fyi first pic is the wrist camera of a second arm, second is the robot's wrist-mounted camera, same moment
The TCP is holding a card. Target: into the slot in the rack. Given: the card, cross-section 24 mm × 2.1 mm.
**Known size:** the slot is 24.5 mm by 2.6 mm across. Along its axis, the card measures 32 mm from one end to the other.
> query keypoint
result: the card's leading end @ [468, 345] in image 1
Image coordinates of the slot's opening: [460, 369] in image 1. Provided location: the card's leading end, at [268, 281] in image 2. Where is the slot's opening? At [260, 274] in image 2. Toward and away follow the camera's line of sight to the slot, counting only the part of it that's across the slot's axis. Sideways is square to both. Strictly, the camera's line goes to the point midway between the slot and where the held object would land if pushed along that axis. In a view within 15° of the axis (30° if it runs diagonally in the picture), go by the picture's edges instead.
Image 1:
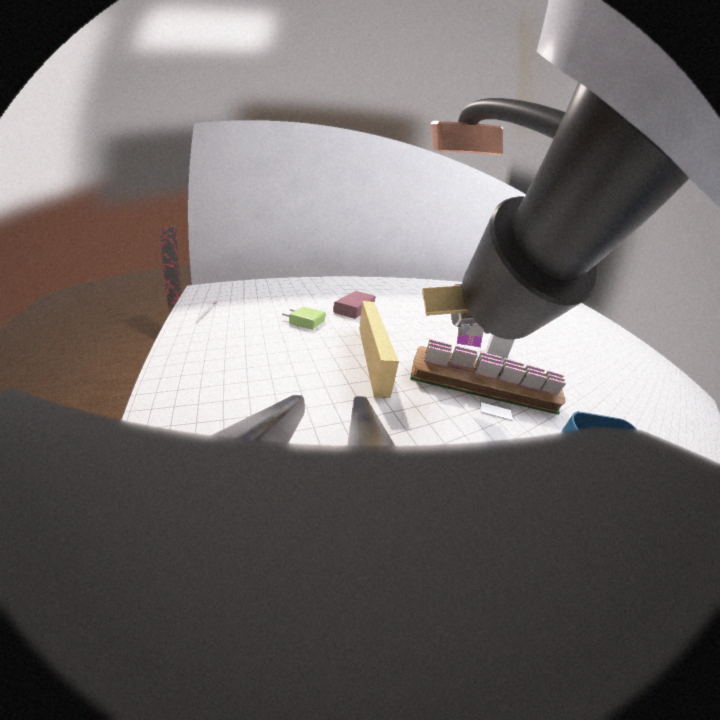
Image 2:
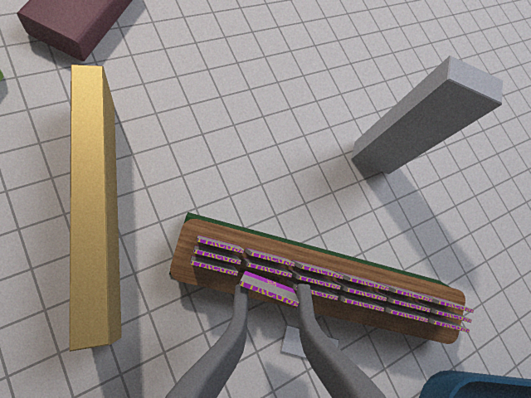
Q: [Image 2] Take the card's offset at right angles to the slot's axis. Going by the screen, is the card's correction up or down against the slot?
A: The correction is down on the screen.
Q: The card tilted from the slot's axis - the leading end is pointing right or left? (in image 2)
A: right
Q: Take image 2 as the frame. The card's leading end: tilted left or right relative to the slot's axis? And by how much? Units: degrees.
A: right, 11.1°
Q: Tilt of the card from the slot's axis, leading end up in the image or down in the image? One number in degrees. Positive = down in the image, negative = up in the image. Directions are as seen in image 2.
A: 2.7
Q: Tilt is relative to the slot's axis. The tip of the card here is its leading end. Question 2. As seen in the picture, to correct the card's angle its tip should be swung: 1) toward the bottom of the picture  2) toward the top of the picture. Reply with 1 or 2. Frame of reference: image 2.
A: 2
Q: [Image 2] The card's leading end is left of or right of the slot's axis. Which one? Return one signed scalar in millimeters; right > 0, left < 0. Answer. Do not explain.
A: -1.8
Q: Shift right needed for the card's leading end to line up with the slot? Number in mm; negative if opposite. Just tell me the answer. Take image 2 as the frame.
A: 1.8
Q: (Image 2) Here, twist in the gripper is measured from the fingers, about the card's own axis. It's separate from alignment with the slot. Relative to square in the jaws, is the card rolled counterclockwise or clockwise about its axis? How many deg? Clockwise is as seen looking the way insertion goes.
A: clockwise, 20.3°
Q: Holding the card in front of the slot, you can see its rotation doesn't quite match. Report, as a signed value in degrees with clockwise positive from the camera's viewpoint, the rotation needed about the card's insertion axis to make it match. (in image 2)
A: -5.2 degrees
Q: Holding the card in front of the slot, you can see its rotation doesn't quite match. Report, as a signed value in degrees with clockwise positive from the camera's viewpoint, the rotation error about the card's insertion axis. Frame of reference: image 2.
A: +5.2 degrees
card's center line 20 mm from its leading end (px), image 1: [471, 328]
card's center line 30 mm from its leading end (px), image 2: [268, 292]
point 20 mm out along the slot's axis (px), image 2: [267, 281]
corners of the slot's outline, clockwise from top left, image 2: [240, 267], [281, 277], [280, 282], [238, 272]
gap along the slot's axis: 31.5 mm
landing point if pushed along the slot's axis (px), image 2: [257, 271]
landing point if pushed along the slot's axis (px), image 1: [458, 367]
